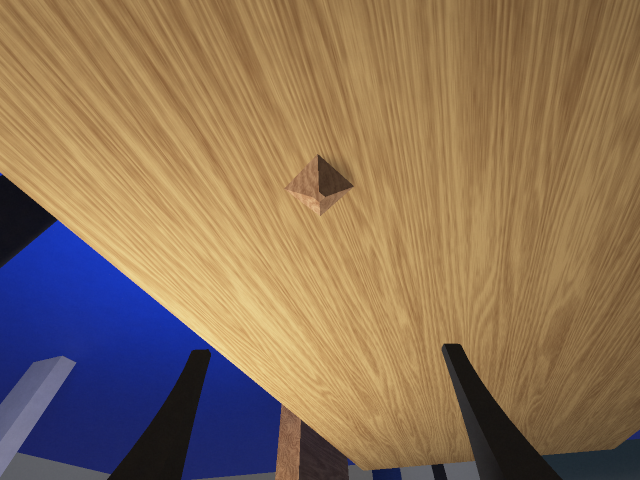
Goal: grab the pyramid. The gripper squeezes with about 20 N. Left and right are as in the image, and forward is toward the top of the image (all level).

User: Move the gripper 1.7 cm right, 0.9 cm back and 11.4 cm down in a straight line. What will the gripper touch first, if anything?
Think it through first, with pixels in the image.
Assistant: Path of the gripper's tip: [325, 348] to [343, 214]
Height above the table: 13.5 cm to 2.1 cm
Nothing is in the way.
Answer: Nothing
